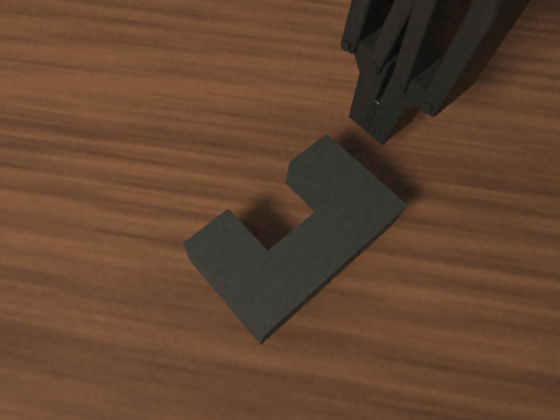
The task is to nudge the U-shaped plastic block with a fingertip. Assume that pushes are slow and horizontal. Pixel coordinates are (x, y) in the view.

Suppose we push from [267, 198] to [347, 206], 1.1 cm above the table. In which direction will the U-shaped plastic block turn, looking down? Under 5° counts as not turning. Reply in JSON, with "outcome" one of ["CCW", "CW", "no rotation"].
{"outcome": "CW"}
